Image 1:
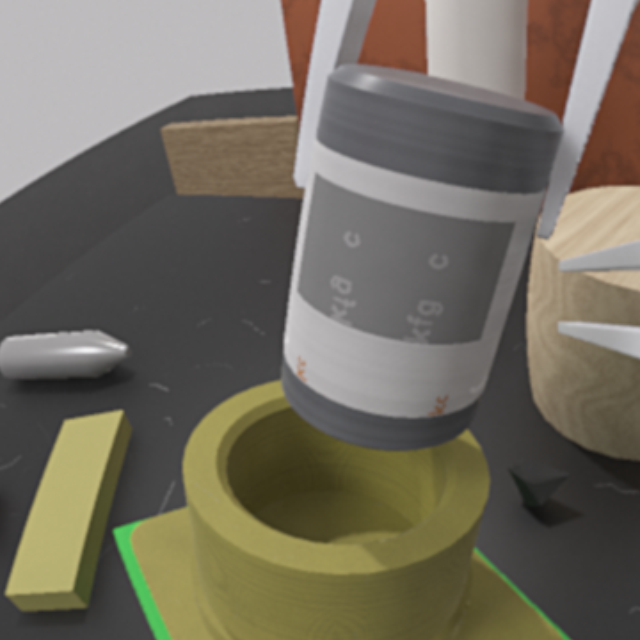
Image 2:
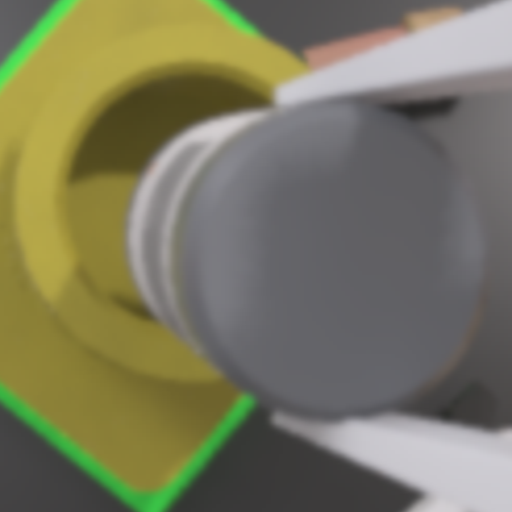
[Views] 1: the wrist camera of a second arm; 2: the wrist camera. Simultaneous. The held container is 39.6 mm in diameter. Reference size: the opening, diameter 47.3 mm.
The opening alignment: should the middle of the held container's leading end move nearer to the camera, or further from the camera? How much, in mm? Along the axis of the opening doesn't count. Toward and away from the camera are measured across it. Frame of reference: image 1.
Nearer, 3 mm
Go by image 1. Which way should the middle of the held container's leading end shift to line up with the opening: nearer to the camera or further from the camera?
Nearer
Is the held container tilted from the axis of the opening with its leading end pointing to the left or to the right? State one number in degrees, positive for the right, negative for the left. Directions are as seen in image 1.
-4
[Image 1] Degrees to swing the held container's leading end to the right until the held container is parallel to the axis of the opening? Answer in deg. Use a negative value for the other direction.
+4
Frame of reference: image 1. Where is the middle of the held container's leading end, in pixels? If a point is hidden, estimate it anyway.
(378, 395)
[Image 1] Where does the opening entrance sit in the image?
(337, 456)
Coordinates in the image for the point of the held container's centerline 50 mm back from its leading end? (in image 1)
(434, 149)
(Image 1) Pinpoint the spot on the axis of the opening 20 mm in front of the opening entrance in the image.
(343, 374)
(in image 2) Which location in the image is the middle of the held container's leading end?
(240, 235)
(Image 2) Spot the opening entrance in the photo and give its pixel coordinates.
(198, 201)
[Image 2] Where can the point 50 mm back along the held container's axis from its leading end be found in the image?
(321, 258)
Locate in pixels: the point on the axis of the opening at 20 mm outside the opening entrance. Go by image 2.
(219, 196)
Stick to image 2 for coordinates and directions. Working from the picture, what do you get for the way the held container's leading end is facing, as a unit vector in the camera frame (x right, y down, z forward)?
[-0.11, -0.26, 0.96]
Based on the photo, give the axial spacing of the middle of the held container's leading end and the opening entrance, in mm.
14 mm
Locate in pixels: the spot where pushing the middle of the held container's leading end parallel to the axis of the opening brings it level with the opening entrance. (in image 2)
(223, 236)
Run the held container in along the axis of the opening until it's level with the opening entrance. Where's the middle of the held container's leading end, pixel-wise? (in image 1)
(371, 451)
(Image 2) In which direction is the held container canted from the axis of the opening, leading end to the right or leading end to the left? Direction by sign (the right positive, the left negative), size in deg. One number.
0
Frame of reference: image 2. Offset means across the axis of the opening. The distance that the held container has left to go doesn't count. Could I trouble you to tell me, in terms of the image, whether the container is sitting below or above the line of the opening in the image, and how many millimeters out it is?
Below, 6 mm
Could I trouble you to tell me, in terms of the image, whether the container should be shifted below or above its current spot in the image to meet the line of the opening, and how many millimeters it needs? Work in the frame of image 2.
Above, 6 mm
